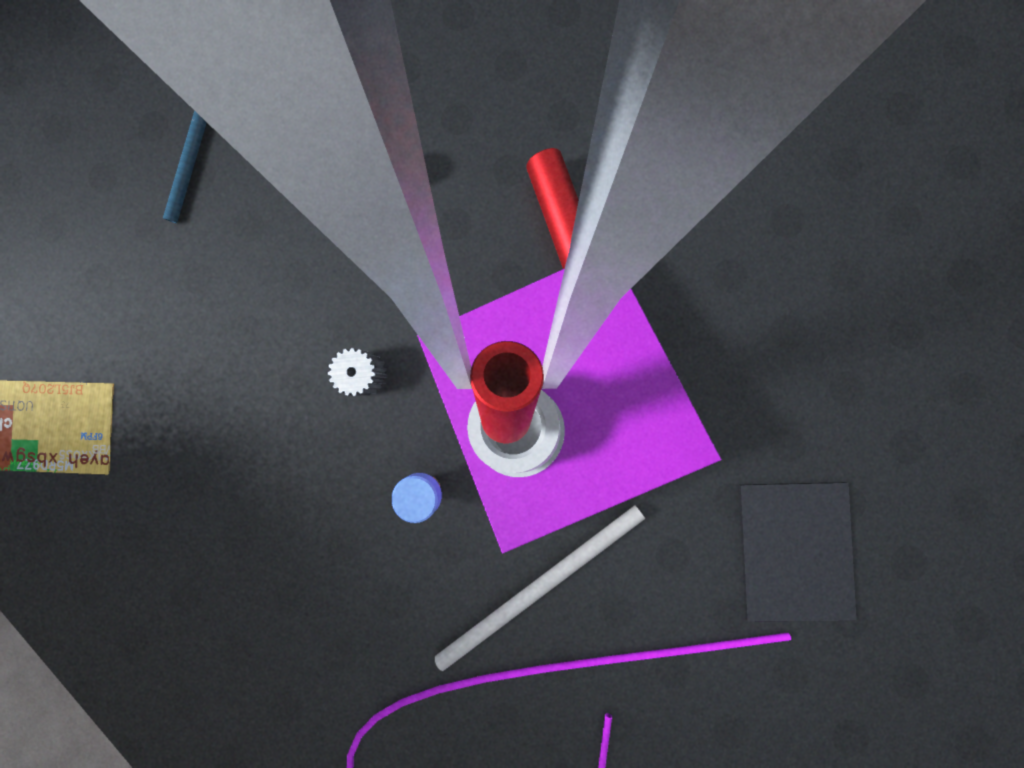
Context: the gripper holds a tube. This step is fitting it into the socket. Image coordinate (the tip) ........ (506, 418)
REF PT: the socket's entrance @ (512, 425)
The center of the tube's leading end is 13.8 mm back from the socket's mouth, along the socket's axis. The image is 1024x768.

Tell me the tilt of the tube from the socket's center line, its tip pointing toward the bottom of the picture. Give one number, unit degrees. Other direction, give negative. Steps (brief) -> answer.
Tip at (506, 418)
50 mm back along its center line: (506, 386)
If it were straight, that would be at (482, 398)
The difference has a component of 12.6 px toward the top of the picture
At about 3.28 px/mm, that's 12.6 / 3.28 = 3.8 mm
Its rear end leans asin(3.8 / 50) = 4° that way, so its tip points toward the bottom of the picture
=> 4
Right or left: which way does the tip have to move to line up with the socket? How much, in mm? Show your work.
Tip at (506, 418), socket at (512, 425)
Gap along the axis ≈ 13.8 mm
Pushed straight in, it lands at (510, 422)
Its miss has a component of 2.4 px left
Scale that way ≈ 2.27 px/mm
Offset = 2.4 / 2.27 = 1.1 mm
=> Right, 1.1 mm
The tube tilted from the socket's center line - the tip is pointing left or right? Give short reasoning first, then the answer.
Tip at (506, 418)
50 mm back along its center line: (506, 386)
If it were straight, that would be at (482, 398)
The difference has a component of 23.7 px right
At about 3.29 px/mm, that's 23.7 / 3.29 = 7.2 mm
Its rear end leans asin(7.2 / 50) = 8° that way, so its tip points left
=> Left
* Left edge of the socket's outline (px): (484, 426)
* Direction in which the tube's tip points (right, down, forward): [-0.02, 0.27, 0.96]
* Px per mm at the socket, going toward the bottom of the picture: 2.3
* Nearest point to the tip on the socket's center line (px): (508, 422)
